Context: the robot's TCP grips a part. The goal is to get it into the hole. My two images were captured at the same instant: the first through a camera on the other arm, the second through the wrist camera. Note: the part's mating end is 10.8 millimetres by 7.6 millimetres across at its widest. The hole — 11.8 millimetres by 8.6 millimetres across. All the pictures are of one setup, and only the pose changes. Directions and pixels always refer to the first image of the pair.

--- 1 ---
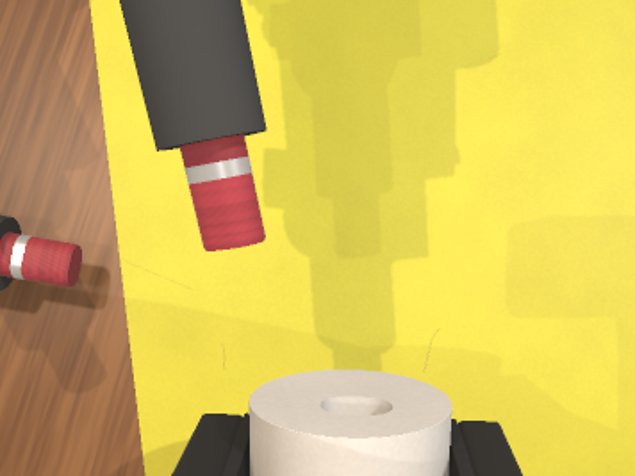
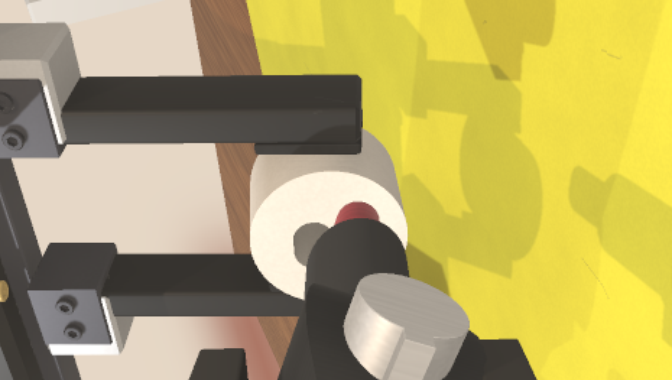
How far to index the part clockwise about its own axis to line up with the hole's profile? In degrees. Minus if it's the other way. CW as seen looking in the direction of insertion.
-20
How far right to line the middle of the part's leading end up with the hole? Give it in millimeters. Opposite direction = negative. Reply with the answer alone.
19.9

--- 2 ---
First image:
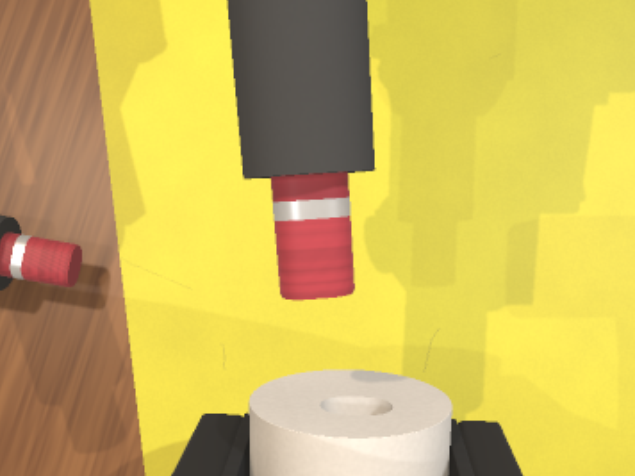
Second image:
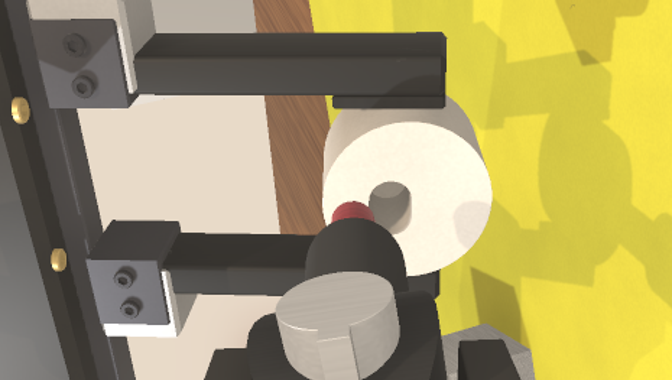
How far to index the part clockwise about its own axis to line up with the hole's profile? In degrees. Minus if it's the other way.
8
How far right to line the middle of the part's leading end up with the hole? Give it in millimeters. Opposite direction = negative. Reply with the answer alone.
6.2

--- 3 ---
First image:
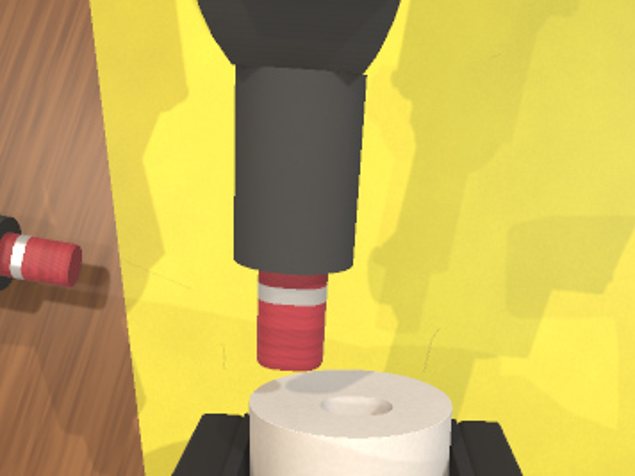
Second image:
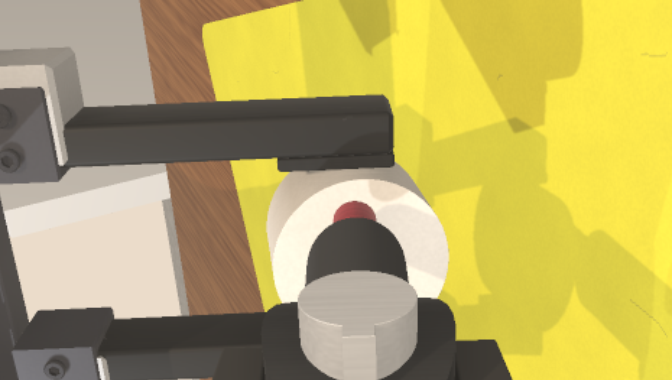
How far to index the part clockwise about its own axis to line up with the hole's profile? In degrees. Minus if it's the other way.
0
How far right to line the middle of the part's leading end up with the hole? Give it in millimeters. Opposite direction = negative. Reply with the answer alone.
10.9

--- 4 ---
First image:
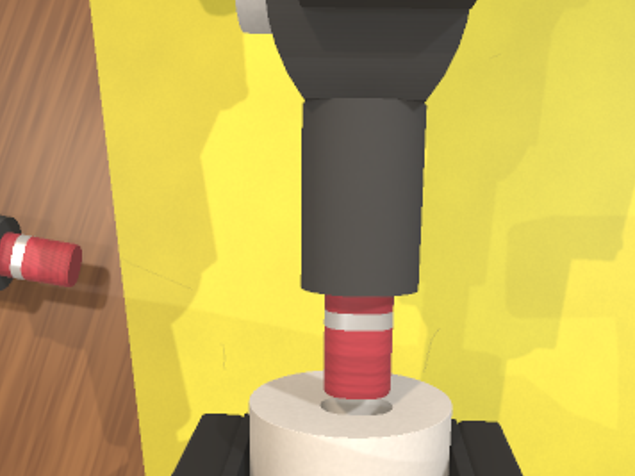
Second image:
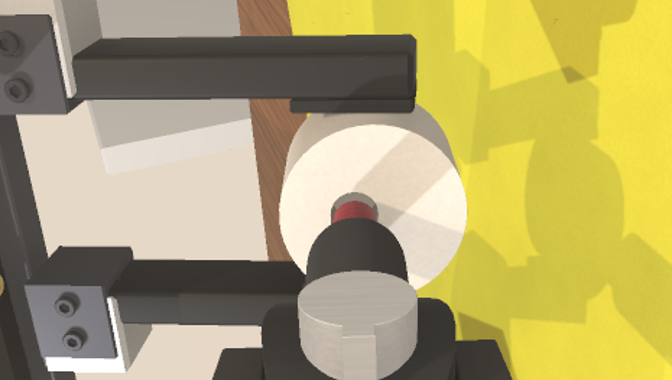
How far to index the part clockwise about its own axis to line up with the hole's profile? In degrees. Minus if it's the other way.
0
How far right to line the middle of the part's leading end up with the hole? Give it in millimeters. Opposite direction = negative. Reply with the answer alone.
0.0
